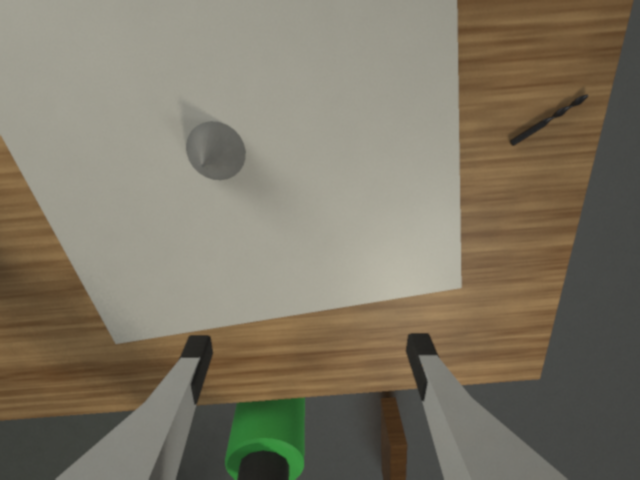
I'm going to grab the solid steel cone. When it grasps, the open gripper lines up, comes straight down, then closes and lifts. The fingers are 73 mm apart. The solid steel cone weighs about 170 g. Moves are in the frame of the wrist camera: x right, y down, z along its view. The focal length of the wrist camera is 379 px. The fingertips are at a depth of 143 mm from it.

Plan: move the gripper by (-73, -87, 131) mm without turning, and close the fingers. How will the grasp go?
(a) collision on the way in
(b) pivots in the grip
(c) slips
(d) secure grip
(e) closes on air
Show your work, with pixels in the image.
Open fingertips: (162, 173) and (264, 173)
Their height above the table: 22 mm
Way in: clear.
The fingers overlap it by 6 mm from their tips.
They meet a corner or a slope.
That's too steep for friction to hold.
Answer: c

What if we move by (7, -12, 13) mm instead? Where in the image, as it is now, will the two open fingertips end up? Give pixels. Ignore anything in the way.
(239, 305) and (416, 304)

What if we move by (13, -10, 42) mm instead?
(264, 299) and (414, 298)

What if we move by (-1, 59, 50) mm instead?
(238, 432) and (381, 430)

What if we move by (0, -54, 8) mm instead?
(218, 200) and (401, 200)

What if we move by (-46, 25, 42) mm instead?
(141, 372) and (292, 370)

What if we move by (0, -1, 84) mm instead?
(252, 303) and (374, 302)

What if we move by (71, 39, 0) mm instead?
(403, 448) and (594, 444)
